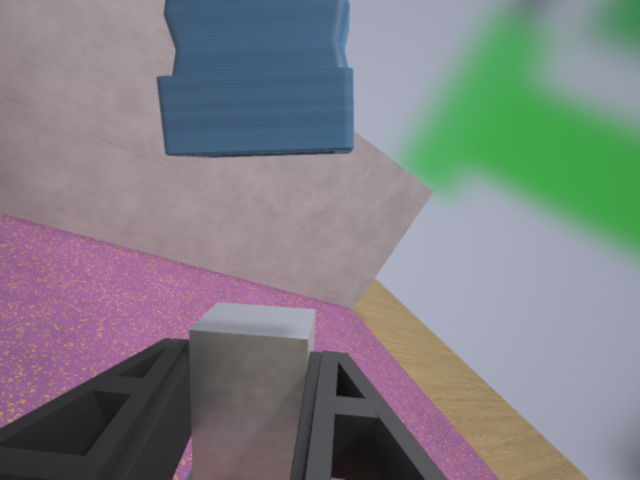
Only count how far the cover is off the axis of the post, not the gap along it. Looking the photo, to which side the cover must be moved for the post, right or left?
Left

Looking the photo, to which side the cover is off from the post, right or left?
Right

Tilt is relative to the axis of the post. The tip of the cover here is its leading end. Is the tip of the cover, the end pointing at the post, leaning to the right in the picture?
Yes

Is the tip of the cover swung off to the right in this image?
Yes.

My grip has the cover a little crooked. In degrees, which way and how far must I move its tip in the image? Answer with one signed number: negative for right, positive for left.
4°

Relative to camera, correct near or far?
Far

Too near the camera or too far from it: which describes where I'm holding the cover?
Too near the camera.
